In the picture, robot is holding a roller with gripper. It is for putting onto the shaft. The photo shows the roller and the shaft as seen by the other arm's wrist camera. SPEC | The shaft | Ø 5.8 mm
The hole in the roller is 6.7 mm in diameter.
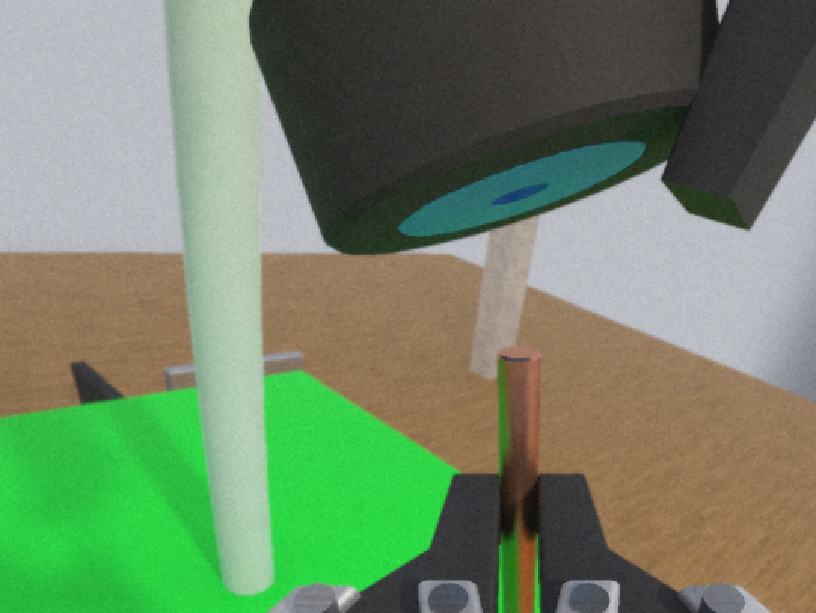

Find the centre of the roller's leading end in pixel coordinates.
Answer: [519, 194]
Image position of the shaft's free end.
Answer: [519, 351]
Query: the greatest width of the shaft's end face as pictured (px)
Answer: 45 px
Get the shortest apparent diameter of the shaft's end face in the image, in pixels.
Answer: 14 px
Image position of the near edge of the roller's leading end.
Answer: [502, 146]
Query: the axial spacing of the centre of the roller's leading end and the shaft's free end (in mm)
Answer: 17.3 mm
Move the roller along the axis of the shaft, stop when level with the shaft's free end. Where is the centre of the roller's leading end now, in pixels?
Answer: [519, 352]
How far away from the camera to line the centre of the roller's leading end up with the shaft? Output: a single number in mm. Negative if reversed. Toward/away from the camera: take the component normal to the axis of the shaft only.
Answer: 0.0
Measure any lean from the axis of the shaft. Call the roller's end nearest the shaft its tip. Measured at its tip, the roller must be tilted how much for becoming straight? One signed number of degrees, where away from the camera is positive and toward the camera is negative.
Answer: +13°
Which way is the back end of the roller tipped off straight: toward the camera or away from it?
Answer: The back end is tipped away from the camera.
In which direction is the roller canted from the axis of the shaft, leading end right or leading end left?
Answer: right
